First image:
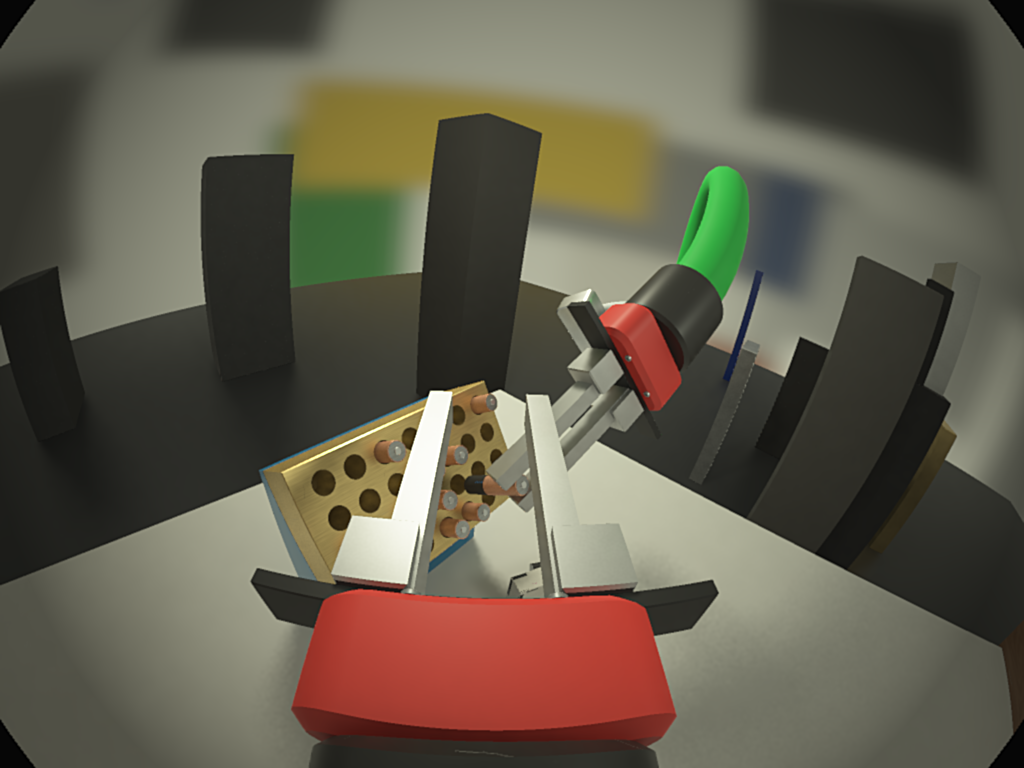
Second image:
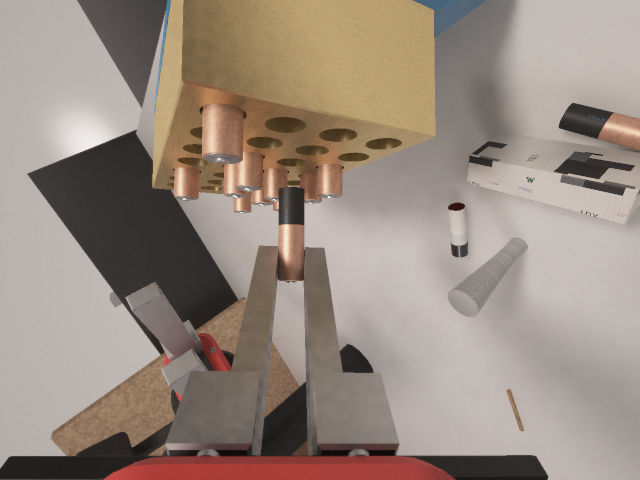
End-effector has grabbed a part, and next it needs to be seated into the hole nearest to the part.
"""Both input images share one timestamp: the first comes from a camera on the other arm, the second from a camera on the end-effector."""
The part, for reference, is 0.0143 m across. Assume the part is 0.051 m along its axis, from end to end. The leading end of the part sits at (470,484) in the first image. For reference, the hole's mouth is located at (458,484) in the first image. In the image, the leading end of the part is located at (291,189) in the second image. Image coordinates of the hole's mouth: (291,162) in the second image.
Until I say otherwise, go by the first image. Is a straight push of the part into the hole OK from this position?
Yes. It's lined up and straight, so slide it straight in.
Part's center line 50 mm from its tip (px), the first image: (522,485)
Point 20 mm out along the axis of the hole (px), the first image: (475,484)
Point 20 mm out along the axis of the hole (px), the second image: (291,198)
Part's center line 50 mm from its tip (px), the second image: (291,280)
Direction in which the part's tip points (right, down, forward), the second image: [0.00, -1.00, 0.05]
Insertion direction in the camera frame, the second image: [0.01, -1.00, 0.05]
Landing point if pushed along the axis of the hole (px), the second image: (291,162)
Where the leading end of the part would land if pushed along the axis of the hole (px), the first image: (458,484)
